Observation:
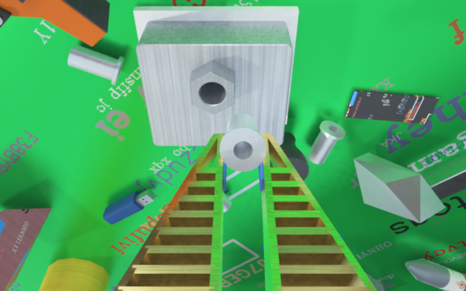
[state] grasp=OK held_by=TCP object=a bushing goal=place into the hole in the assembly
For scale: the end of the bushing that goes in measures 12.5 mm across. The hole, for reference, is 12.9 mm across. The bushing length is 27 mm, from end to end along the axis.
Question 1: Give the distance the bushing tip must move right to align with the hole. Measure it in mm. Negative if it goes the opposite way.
-13.7
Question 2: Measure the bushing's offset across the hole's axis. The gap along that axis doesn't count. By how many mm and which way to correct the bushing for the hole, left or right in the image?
13.7 mm left
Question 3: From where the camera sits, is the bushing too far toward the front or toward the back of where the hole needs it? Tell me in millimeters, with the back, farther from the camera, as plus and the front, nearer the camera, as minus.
-2.0 mm
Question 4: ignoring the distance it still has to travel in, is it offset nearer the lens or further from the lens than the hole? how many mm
nearer the lens, 2.0 mm
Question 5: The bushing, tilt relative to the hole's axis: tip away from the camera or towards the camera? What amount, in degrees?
Away, 20°
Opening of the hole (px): [212, 94]
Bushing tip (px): [241, 127]
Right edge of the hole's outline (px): [225, 94]
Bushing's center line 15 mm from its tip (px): [242, 139]
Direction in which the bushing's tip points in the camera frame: [0.00, -0.36, 0.93]
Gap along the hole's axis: 28.2 mm
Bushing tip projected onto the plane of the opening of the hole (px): [241, 91]
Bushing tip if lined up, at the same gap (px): [209, 130]
